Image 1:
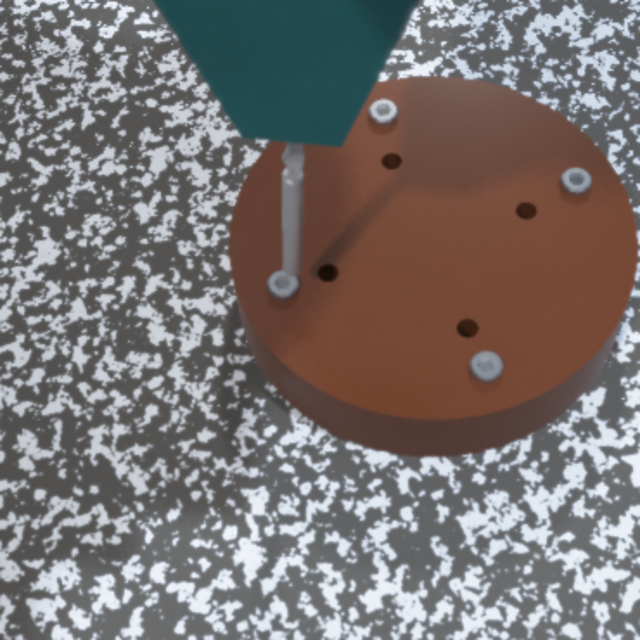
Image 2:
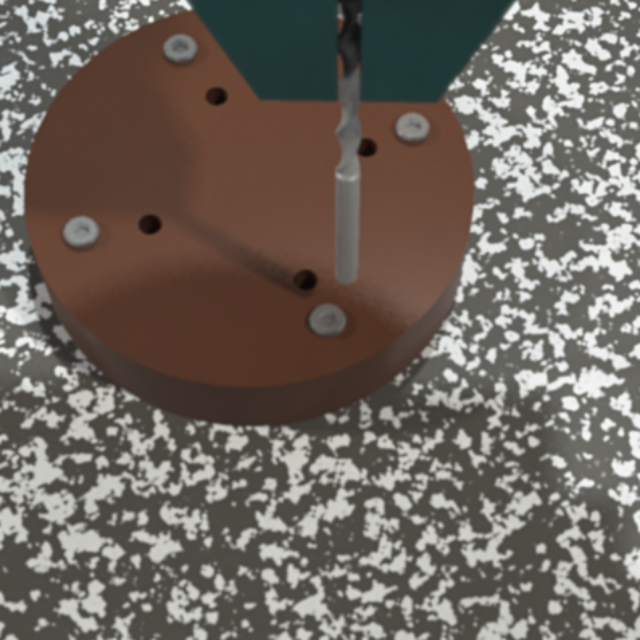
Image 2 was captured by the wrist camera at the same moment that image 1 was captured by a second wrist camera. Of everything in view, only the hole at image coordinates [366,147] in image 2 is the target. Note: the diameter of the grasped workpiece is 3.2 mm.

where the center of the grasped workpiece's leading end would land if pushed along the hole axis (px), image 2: (345, 308)
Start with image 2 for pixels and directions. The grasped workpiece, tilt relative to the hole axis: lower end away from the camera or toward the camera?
toward
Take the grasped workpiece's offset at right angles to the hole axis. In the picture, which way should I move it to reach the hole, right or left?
right
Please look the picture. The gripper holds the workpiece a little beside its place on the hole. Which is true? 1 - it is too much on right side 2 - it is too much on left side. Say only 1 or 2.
2
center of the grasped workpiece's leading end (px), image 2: (346, 275)
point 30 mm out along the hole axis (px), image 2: (374, 24)
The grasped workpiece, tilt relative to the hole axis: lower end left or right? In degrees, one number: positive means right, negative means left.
1
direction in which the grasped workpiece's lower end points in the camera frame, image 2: [-0.03, 0.46, 0.89]
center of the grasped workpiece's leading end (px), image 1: (292, 269)
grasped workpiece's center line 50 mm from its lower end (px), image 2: (349, 32)
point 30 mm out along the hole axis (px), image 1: (479, 225)
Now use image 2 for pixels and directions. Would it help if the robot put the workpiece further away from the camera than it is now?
Yes
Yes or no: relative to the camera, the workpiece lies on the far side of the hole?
No
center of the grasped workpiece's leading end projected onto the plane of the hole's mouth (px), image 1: (296, 301)
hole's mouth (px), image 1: (467, 328)
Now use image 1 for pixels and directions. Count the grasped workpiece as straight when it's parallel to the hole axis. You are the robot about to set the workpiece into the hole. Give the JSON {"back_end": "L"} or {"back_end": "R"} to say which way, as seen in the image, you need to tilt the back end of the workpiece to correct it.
{"back_end": "L"}
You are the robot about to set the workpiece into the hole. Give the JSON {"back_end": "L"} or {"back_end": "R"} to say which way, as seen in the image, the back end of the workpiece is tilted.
{"back_end": "R"}
